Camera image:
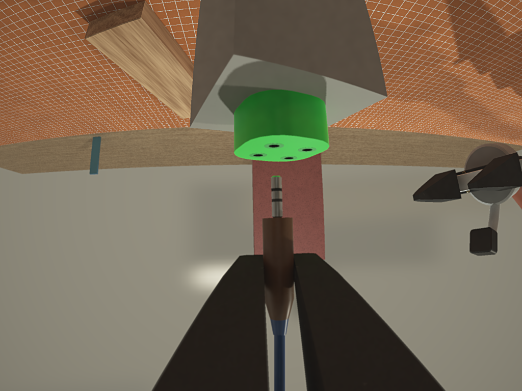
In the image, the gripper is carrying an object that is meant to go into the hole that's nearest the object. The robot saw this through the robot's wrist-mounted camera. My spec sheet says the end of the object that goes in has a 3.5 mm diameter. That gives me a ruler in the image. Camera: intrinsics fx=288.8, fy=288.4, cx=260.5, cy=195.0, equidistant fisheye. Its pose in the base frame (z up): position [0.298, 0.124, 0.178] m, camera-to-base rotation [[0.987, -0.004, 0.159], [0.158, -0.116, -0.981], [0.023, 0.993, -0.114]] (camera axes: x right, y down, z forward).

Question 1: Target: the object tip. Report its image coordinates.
(276, 176)
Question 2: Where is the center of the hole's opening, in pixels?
(274, 145)
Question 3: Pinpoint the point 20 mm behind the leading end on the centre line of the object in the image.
(277, 236)
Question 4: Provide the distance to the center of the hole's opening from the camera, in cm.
10.2 cm
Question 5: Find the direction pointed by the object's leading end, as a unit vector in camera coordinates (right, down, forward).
[-0.02, -0.99, 0.11]
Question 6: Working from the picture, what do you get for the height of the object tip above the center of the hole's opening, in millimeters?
11
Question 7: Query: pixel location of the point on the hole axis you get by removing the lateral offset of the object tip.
(275, 177)
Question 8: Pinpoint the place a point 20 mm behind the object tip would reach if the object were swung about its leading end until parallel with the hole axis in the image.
(277, 236)
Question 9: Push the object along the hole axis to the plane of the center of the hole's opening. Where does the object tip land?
(275, 143)
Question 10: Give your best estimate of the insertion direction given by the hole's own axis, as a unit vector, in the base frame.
[0.00, 0.00, -1.00]
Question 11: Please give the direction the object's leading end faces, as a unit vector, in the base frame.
[0.00, 0.00, -1.00]
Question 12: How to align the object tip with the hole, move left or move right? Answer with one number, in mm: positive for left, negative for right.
0
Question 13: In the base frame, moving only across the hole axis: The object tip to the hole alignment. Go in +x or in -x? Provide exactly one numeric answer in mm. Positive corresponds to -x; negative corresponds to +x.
0
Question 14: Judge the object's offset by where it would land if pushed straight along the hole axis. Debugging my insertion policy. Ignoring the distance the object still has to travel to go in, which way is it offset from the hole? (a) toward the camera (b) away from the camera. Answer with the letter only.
a
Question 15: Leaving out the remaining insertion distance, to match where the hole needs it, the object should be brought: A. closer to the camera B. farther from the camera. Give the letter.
B
